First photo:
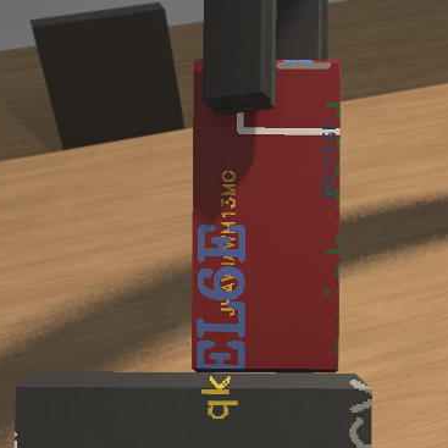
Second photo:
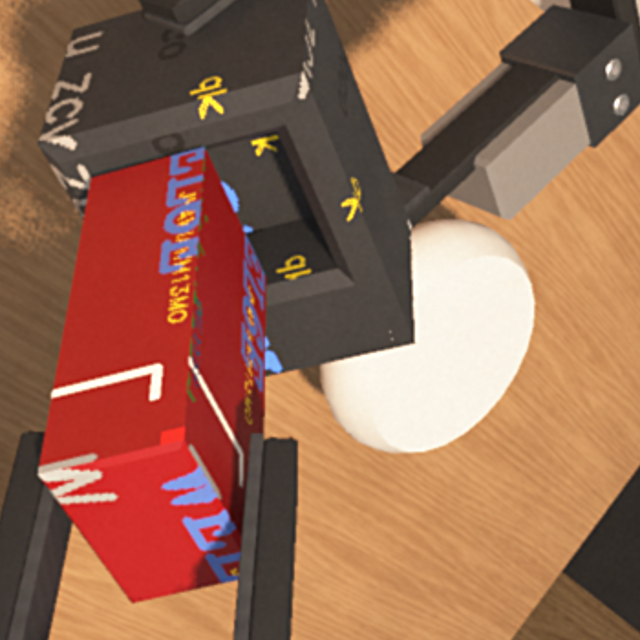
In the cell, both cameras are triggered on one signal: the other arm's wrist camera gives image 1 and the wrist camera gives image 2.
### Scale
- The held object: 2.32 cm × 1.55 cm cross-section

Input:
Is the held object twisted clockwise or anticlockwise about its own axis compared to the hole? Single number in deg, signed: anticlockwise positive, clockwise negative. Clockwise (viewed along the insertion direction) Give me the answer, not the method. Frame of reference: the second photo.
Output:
-1.2
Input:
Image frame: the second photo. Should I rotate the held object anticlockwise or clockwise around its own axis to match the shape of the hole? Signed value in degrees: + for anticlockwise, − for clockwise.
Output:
1.2
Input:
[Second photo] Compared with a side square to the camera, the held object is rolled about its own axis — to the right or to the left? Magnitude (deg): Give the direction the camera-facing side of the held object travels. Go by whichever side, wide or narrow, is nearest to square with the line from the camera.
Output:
25.5° left
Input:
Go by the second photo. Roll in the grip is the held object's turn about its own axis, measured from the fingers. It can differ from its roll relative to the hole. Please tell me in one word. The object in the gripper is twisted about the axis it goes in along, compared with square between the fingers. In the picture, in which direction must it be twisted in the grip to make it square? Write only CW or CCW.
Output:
CW
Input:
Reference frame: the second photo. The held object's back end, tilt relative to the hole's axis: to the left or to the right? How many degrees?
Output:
2.8° right
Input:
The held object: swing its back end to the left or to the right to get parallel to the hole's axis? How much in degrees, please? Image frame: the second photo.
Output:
2.8° left
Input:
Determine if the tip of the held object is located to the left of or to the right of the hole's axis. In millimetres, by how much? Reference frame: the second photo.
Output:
9 mm left
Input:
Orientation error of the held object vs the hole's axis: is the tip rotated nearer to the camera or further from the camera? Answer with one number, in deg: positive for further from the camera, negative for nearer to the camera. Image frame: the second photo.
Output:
1.4
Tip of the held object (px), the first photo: (269, 372)
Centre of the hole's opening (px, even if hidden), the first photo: (242, 376)
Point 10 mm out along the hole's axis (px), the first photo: (243, 313)
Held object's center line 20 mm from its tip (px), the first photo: (269, 252)
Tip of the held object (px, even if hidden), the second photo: (181, 226)
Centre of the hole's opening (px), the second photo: (248, 227)
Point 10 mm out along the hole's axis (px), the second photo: (243, 277)
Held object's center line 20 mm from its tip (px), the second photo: (172, 331)
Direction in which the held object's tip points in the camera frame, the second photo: [-0.05, -0.65, 0.75]
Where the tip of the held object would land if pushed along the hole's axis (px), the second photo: (182, 221)
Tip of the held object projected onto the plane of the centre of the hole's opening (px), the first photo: (269, 379)
